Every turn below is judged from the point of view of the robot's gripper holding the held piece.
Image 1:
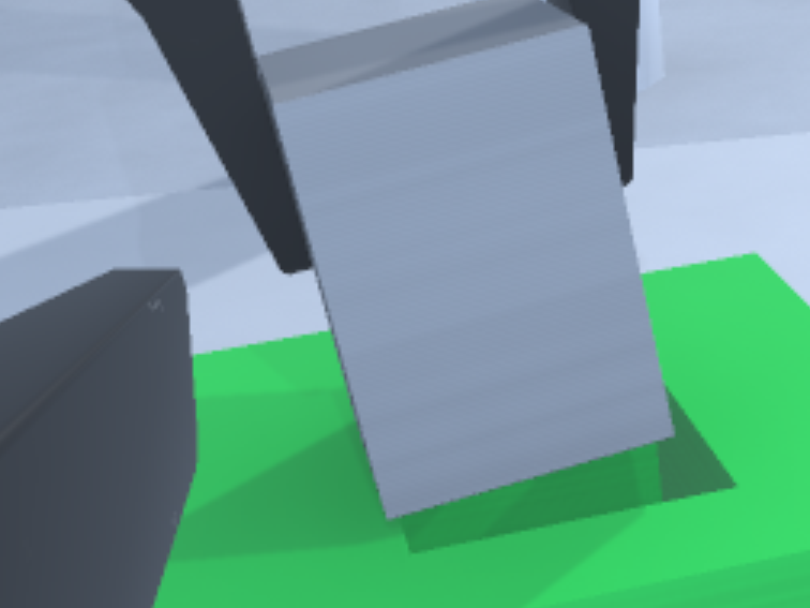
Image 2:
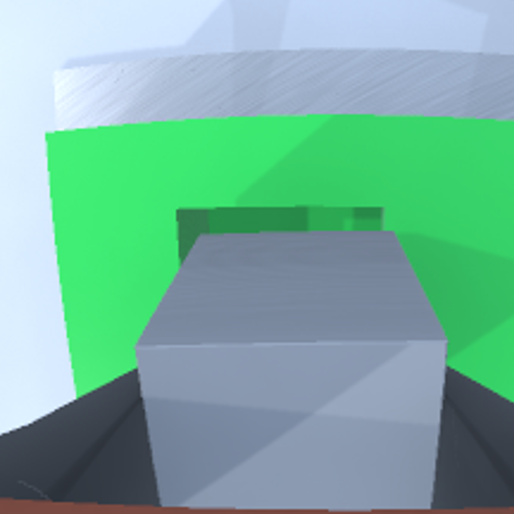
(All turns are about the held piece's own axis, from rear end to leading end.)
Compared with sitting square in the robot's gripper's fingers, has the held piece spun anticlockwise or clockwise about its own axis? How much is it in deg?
2 degrees anticlockwise
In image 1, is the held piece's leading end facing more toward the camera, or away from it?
Away
